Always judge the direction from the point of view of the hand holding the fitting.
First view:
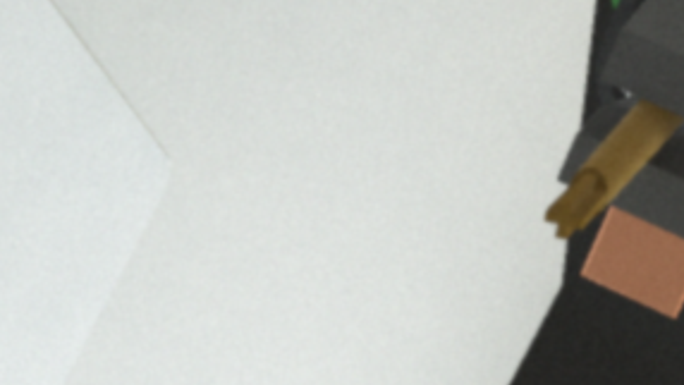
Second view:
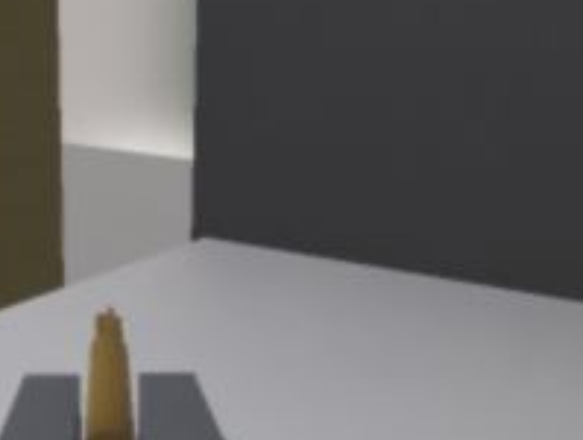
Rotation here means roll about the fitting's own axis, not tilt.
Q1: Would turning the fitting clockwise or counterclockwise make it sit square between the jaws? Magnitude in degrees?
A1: 12.9° counterclockwise
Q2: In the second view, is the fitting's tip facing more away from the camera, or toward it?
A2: away
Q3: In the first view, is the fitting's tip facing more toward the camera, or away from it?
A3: toward
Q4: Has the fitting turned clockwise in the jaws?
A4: yes
